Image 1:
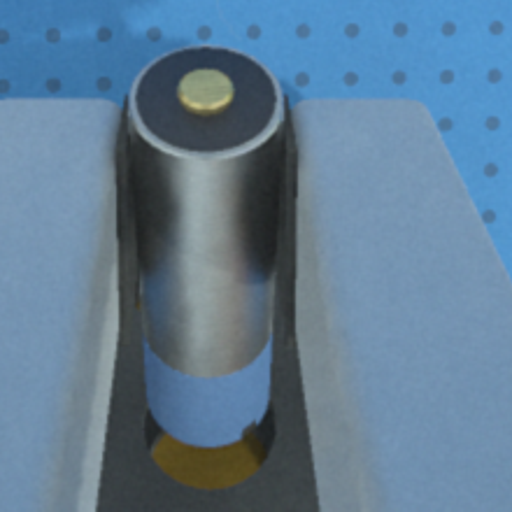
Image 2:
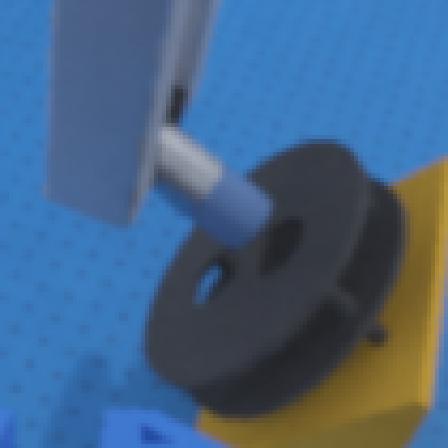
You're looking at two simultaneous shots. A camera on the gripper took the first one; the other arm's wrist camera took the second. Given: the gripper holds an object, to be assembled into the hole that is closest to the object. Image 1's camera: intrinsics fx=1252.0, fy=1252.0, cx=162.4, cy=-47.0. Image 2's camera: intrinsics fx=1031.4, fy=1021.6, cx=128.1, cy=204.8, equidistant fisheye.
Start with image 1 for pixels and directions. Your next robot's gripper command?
Swing the object's tail end 5 degrees toward the viewer, pivoting on its tip. Then guide it straight in.

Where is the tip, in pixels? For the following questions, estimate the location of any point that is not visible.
(207, 390)

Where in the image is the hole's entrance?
(209, 422)

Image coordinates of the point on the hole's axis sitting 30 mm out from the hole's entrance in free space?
(208, 297)

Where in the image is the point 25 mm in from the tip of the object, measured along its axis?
(206, 261)

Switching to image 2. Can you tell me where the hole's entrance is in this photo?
(277, 246)

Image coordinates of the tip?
(250, 223)

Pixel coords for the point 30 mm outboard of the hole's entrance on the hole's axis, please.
(182, 166)

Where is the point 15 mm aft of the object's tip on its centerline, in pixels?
(199, 185)

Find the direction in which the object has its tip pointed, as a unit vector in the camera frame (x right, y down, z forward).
[0.78, 0.56, 0.27]

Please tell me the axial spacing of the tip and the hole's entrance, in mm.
9

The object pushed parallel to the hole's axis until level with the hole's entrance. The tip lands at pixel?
(277, 246)

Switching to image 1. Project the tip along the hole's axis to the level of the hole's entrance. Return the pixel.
(208, 423)
